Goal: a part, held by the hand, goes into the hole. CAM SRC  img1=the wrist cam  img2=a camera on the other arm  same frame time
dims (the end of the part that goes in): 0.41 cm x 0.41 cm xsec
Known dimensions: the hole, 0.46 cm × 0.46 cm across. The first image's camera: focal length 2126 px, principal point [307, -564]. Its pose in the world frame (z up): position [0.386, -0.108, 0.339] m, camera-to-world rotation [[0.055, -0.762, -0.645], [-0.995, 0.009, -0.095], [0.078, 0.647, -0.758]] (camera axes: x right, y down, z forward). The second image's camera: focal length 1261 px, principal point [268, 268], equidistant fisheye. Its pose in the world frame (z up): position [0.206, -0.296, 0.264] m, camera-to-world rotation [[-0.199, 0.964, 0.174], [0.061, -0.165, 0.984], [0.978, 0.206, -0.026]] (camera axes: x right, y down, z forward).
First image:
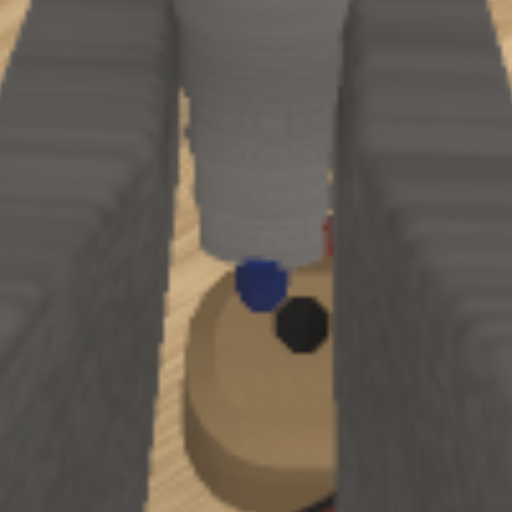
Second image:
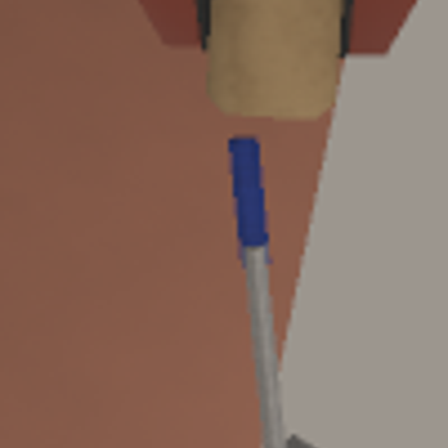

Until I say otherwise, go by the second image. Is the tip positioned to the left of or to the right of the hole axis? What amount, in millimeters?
1.6 mm left
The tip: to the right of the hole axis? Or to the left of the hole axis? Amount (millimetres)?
1.6 mm left
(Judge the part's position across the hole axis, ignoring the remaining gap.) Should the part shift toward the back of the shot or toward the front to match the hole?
Toward the front
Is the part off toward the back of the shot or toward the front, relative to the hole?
Toward the back
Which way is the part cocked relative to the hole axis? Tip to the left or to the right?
Left
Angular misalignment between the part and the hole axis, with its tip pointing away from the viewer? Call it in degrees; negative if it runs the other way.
-3
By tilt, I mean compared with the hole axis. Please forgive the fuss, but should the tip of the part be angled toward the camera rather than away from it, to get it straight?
No
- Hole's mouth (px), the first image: [302, 324]
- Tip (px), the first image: [262, 286]
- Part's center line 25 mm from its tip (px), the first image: [262, 215]
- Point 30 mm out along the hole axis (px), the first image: [329, 177]
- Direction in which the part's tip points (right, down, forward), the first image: [-0.01, 0.54, 0.84]
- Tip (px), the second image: [243, 138]
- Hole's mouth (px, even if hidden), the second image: [256, 112]
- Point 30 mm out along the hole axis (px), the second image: [243, 326]
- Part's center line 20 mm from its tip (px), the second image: [257, 276]
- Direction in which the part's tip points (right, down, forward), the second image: [-0.10, -0.97, -0.22]
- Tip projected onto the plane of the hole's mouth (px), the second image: [244, 110]
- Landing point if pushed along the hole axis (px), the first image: [260, 303]
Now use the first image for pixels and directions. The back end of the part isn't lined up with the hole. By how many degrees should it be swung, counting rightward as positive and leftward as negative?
+2°
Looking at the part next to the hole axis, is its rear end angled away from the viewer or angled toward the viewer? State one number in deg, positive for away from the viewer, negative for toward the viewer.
-10
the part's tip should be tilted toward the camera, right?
yes
